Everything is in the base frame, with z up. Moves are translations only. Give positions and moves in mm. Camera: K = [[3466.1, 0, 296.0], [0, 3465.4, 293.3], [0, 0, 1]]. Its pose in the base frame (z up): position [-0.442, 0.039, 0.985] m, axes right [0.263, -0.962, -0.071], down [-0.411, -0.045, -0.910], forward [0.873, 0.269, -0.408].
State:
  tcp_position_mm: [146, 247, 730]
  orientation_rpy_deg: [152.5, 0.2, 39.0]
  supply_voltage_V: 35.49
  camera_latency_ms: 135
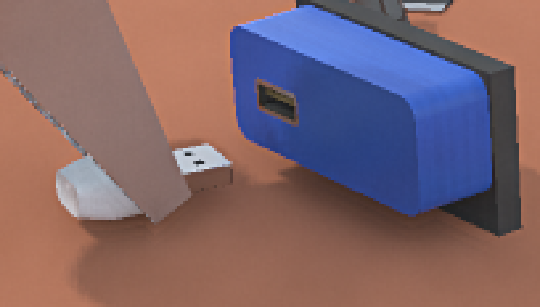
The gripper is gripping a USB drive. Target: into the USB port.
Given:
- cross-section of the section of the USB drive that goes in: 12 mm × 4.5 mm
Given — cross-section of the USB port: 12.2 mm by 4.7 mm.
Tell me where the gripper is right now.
[146, 247, 730]
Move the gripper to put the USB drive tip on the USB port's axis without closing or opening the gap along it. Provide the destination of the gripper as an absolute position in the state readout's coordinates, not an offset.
[141, 241, 742]
